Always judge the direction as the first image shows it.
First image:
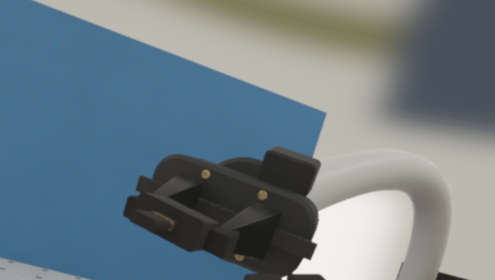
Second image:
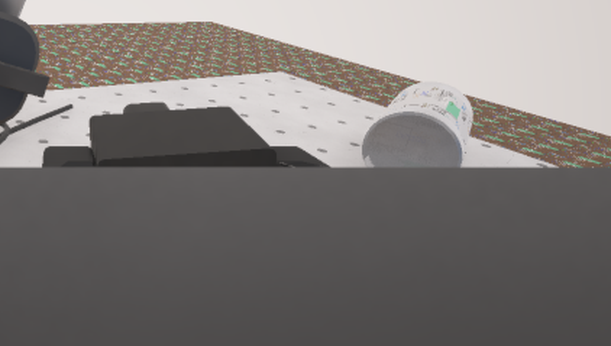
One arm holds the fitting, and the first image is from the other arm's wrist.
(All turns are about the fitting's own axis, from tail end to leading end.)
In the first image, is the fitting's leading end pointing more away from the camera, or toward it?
toward
